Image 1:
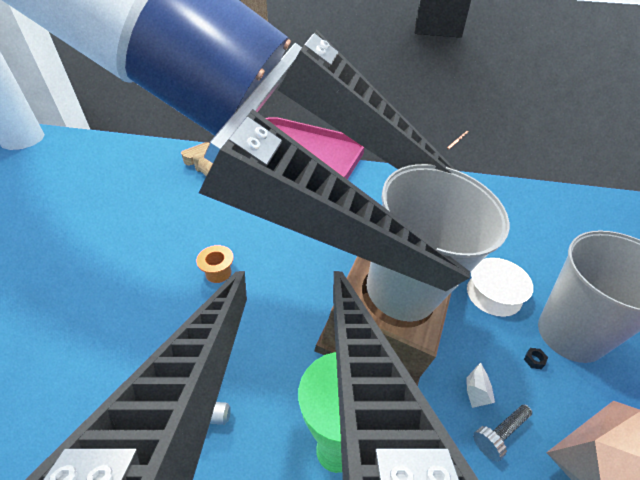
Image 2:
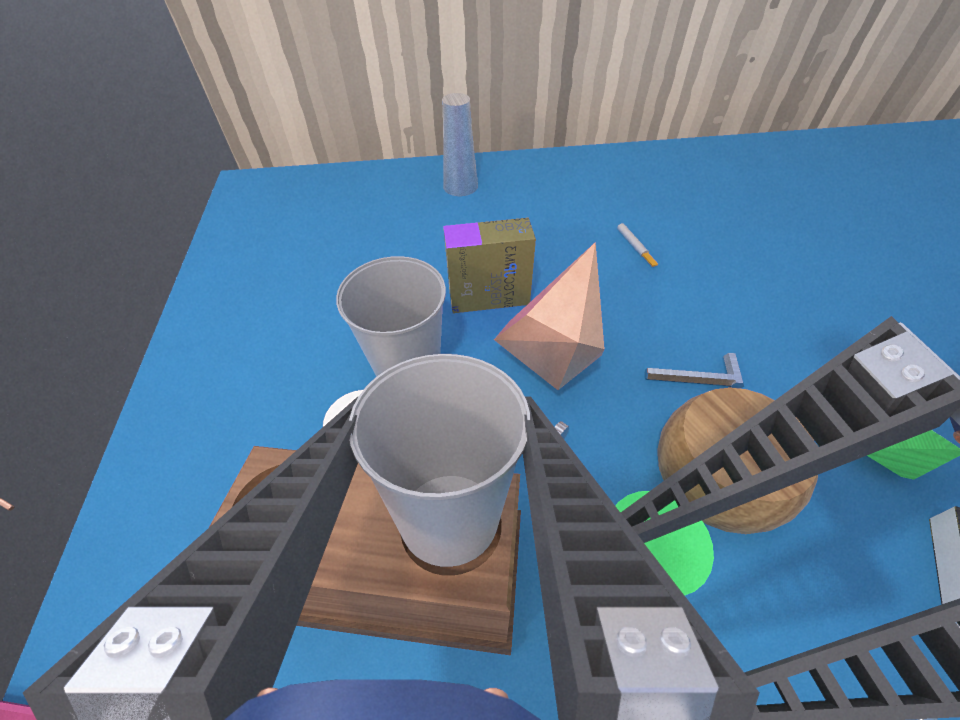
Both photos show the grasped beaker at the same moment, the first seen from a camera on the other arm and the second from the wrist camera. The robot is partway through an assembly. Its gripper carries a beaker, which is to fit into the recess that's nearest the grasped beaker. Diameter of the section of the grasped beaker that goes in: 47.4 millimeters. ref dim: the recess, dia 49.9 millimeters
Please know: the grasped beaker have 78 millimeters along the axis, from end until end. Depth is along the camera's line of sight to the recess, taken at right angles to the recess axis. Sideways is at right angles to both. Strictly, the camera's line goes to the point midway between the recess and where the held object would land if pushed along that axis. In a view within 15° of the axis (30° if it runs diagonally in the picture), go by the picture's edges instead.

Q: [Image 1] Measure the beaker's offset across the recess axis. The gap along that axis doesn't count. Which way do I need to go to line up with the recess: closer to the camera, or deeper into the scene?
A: Closer to the camera.
